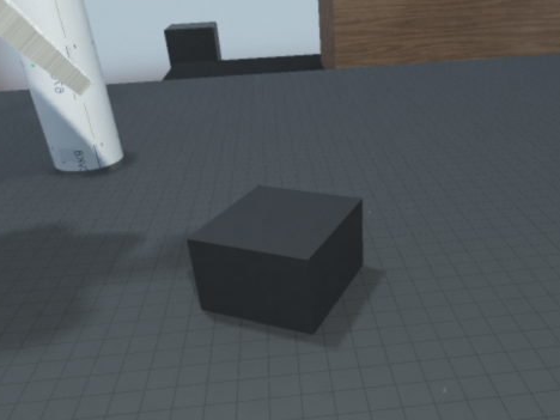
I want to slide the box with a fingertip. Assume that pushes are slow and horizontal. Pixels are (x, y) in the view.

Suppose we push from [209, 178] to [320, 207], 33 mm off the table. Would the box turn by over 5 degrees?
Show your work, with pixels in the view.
In the view, it goes mostly right.
The center of mass is at [283, 253]. Projected to the push's height, it's at [280, 227].
The push's line passes above the center of mass.
Pushing right, above the center of mass, turns it clockwise.
Answer: Yes
